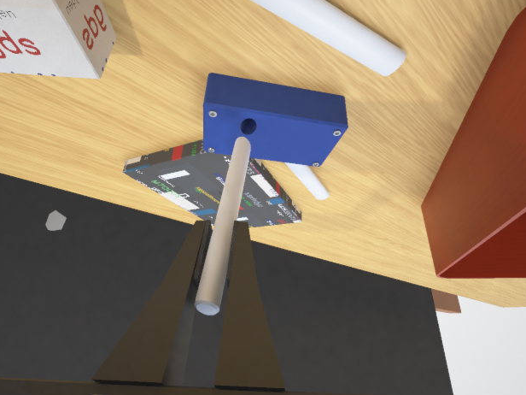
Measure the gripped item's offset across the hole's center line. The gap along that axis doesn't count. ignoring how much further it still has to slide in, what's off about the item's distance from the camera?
it's too close
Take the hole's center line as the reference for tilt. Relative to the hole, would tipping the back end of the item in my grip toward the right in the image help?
Yes
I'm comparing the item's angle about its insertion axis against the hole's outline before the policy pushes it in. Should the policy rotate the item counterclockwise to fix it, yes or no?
No.
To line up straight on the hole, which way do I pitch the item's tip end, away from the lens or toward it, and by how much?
Toward the lens, 13°
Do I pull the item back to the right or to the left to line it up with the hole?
right
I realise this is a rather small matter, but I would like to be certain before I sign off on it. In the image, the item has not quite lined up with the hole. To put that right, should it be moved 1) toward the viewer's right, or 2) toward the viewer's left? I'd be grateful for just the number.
1
